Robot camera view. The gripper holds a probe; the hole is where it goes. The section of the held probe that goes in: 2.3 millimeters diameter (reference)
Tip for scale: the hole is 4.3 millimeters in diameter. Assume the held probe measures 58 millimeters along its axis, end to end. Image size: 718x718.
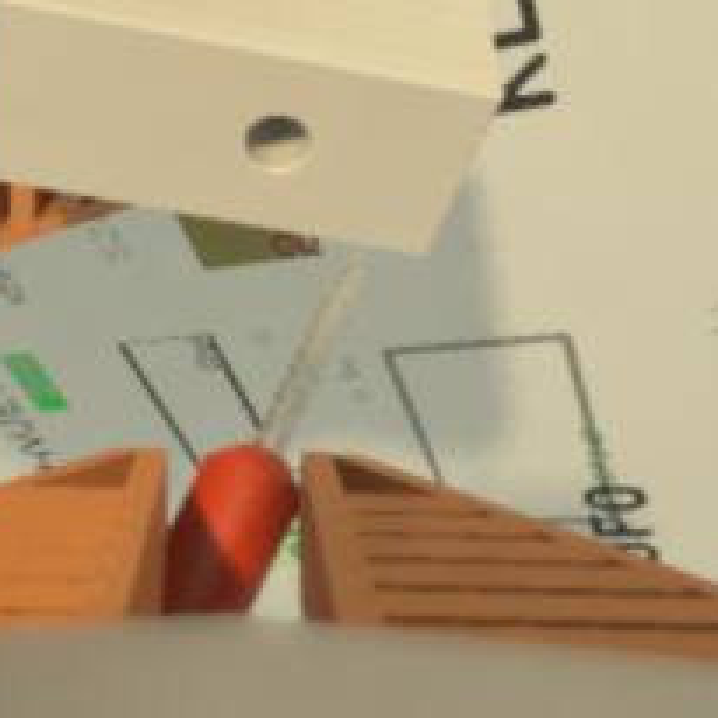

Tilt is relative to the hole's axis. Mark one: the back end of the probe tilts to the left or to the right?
left
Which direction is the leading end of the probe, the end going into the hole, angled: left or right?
right
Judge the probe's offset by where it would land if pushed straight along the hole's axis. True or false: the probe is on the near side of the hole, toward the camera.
False
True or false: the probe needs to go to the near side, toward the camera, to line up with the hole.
True
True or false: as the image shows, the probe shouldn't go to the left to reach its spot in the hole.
False
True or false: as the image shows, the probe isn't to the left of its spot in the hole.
True
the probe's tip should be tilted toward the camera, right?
no
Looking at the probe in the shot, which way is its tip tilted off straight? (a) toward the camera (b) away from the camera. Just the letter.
a
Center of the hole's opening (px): (277, 144)
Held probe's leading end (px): (365, 250)
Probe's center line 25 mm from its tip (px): (209, 571)
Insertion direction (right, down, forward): [0.03, -0.81, 0.58]
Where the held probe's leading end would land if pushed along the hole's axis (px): (363, 228)
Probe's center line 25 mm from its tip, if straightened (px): (386, 555)
